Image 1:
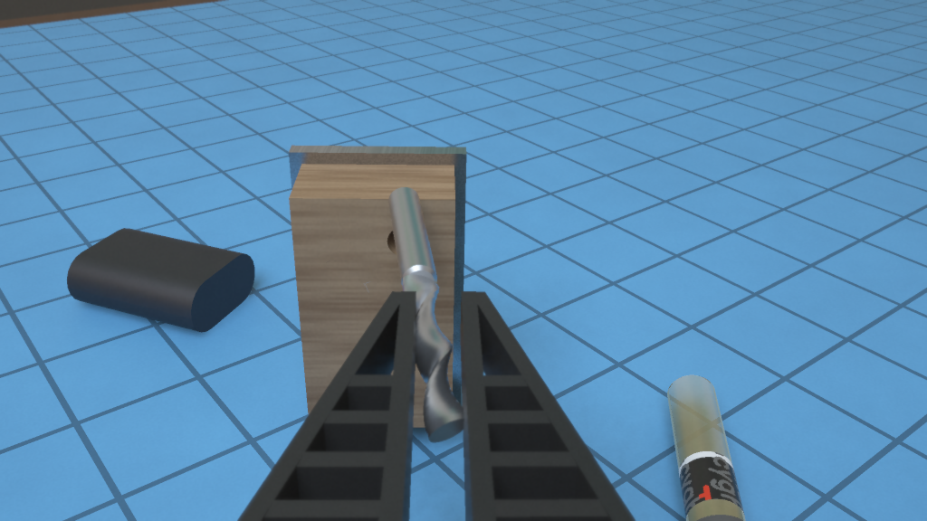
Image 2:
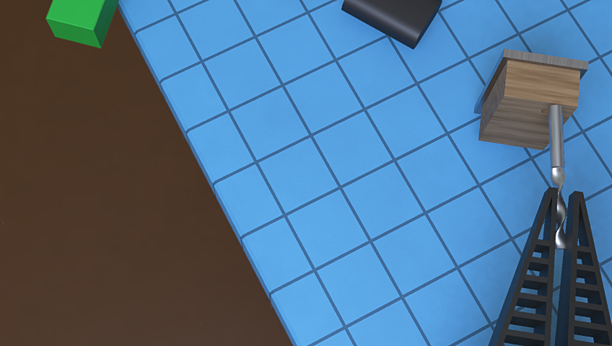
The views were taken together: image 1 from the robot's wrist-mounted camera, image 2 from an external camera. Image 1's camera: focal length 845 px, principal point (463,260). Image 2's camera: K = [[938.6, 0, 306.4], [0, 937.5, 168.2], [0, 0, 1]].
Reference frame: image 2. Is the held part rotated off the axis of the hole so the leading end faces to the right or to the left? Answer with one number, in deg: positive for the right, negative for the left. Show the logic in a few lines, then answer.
Leading end at (555,105)
50 mm back along its center line: (559,205)
If it were straight, that would be at (547,202)
The difference has a component of 11.9 px to the right
At about 2.17 px/mm, that's 11.9 / 2.17 = 5.5 mm
Its rear end leans asin(5.5 / 50) = 6° that way, so its leading end points to the left
Answer: -6
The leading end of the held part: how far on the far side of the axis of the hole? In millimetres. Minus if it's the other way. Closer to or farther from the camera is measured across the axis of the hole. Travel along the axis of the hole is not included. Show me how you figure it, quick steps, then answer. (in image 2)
Image 2: leading end at (555,105), hole at (548,111)
Image 1: leading end at (403,199), hole at (403,241)
Let g be the gap along the axis, d the offset away from image 2's camera, and s the offset to the right in image 2
s ≈ 2.8 mm
In image 2 it looks -3.0 mm out along the axis: 0.92 g + 0.4 d = -3.0
In image 1 it looks -9.2 mm out along the axis: 0.47 g + 0.84 d - 0.28 s = -9.2
Solving: g = 1.4 mm, d = -10.8 mm
Answer: -10.8
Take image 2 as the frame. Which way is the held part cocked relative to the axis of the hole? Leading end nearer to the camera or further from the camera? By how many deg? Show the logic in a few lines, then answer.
If it were straight, the held part would be seen about 66° from end-on
It's seen about 72° from end-on
Its rear end leans 72 - 66 = 6° further from the camera, so its leading end points nearer to the camera
Answer: 6 degrees nearer
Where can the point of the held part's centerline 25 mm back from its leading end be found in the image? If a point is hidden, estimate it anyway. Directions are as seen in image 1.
(415,261)
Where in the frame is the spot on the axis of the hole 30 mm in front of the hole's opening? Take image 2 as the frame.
(544,167)
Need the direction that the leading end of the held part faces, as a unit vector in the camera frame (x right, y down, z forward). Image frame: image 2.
[0.03, -0.97, 0.24]
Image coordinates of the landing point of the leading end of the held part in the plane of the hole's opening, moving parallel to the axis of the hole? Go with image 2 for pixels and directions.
(555,103)
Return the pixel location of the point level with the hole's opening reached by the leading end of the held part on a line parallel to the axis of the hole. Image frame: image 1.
(403,196)
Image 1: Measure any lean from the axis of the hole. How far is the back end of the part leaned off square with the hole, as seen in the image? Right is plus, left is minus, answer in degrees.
8°
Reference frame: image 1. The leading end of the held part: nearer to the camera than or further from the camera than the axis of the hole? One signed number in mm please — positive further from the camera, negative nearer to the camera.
-11.2
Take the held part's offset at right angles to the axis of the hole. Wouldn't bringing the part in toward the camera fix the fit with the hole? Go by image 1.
No
